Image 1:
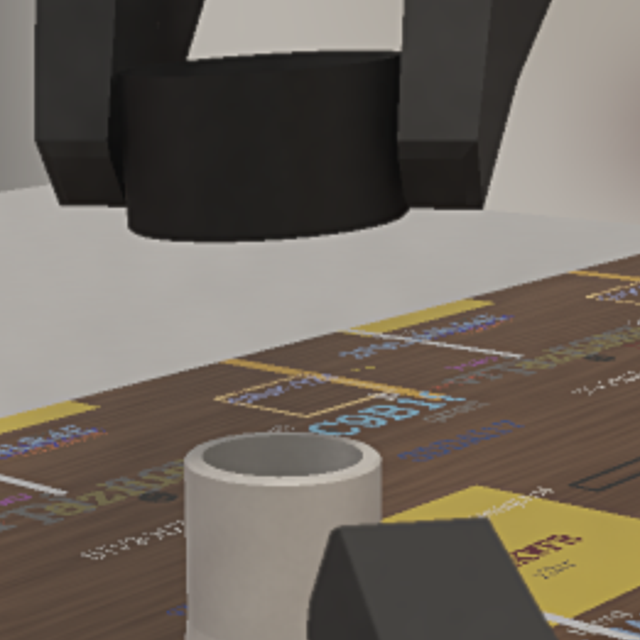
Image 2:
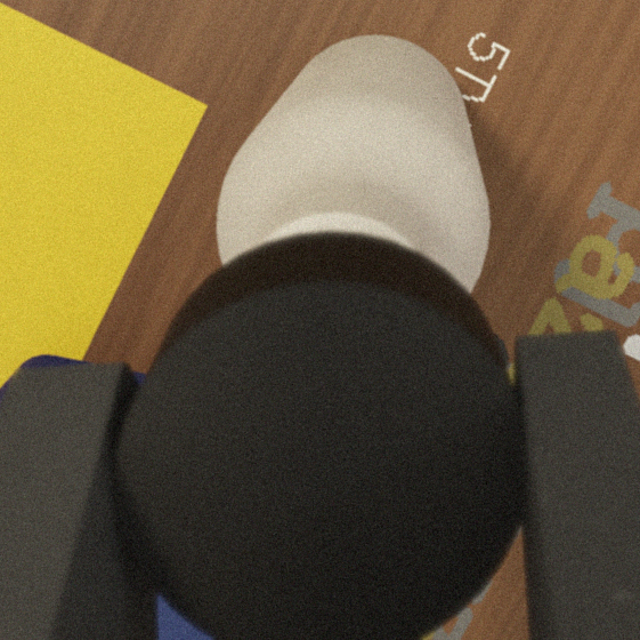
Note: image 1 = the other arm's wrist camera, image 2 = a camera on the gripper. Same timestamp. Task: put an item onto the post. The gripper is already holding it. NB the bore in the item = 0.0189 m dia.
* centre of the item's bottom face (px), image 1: (267, 220)
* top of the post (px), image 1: (282, 455)
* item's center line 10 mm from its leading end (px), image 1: (260, 102)
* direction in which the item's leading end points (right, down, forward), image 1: [0.07, 0.98, 0.19]
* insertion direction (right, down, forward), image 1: [0.03, 0.98, 0.20]
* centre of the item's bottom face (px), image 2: (332, 399)
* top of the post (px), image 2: (336, 313)
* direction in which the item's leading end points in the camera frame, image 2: [-0.16, -0.20, 0.97]
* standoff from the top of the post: 20.6 mm
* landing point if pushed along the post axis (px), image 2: (348, 312)
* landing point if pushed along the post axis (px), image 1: (270, 454)

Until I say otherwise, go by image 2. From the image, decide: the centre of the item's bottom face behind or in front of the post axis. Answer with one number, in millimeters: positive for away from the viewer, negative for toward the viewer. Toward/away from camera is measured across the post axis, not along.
-0.3

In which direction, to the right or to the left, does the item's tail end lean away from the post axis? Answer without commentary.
right

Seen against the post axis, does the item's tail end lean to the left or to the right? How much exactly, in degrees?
2.5 deg right

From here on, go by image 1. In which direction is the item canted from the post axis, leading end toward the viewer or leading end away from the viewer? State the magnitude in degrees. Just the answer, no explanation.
0.4 deg toward
